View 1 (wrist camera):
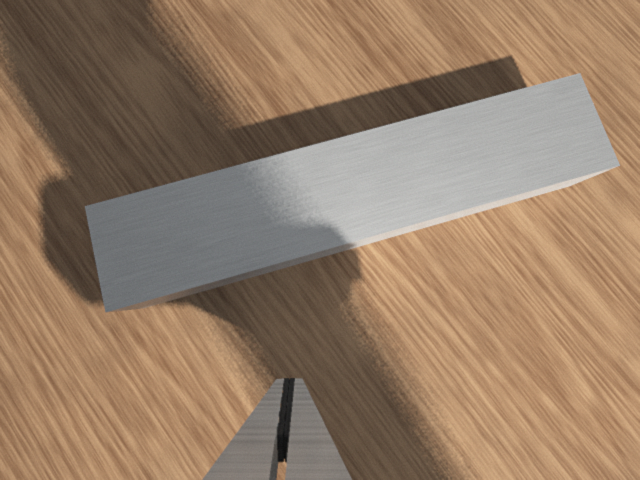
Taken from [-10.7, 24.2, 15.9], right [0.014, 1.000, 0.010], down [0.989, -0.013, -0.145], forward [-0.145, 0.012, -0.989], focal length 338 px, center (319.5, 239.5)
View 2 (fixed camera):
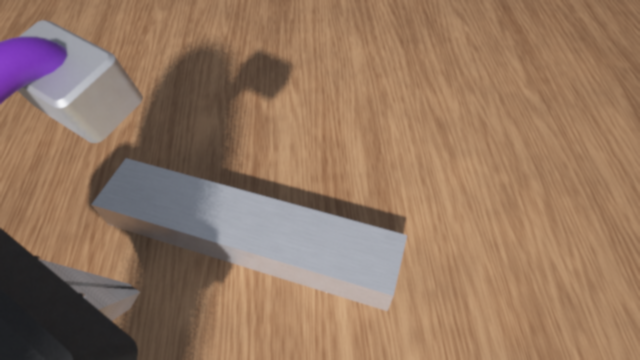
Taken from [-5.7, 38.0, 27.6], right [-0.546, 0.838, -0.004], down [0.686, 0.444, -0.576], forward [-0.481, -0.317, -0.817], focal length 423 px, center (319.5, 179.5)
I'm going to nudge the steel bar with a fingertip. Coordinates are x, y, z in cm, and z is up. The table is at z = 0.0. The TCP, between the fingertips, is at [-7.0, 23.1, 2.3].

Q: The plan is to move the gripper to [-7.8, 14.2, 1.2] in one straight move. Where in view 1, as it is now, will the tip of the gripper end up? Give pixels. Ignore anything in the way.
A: [76, 364]

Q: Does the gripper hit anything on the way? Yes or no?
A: No
